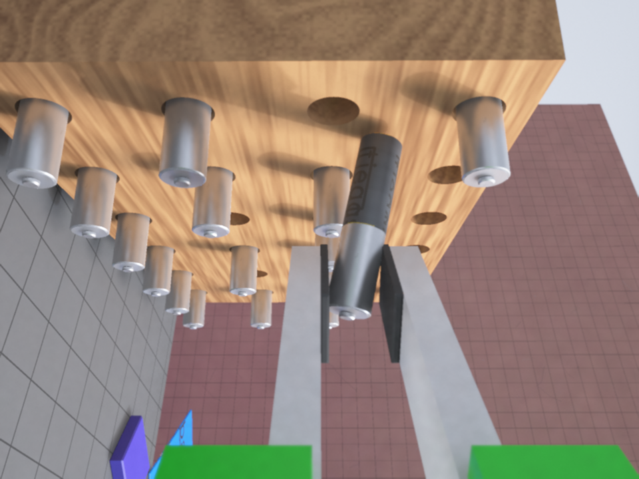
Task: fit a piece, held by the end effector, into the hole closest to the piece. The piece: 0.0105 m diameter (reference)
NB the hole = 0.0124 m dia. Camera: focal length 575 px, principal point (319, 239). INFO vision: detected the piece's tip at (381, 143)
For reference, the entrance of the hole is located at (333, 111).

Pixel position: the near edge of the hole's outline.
(331, 96)
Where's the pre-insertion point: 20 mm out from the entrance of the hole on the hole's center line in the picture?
(334, 189)
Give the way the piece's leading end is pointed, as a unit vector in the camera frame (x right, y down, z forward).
[0.21, -0.92, 0.33]
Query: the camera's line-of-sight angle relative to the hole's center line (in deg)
58°
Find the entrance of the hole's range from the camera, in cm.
13.8 cm
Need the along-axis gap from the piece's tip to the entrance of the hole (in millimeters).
3 mm
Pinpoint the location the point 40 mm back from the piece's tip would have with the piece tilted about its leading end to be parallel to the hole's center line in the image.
(387, 299)
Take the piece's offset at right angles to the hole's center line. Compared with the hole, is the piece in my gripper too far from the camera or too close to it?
It's too far from the camera.
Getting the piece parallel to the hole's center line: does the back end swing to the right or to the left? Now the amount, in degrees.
Right, 12°
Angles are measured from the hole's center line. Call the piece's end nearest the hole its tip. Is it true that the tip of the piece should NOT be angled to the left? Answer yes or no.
no
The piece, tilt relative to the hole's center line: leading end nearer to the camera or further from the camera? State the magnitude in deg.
Further, 1°
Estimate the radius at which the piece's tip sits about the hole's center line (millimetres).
16 mm
